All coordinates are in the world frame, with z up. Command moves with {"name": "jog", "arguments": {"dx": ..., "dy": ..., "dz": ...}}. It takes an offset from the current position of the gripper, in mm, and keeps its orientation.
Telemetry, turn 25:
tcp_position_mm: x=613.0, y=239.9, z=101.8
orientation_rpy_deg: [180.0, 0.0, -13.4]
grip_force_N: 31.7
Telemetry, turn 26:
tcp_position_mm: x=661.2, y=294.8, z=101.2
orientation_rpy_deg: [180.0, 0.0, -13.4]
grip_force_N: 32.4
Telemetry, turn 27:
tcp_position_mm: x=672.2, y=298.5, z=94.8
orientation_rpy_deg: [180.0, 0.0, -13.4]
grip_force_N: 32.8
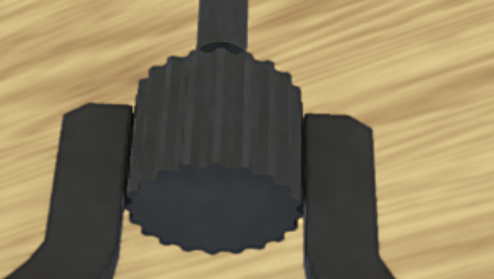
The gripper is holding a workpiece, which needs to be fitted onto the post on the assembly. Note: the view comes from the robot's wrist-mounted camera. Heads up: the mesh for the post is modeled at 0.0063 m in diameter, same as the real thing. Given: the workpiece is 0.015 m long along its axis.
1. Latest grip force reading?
32.8 N
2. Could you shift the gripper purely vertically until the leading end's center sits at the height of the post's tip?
{"name": "jog", "arguments": {"dx": 0.0, "dy": 0.0, "dz": -6.2}}
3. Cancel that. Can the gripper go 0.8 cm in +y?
{"name": "jog", "arguments": {"dx": 0.0, "dy": 8.0, "dz": 0.0}}
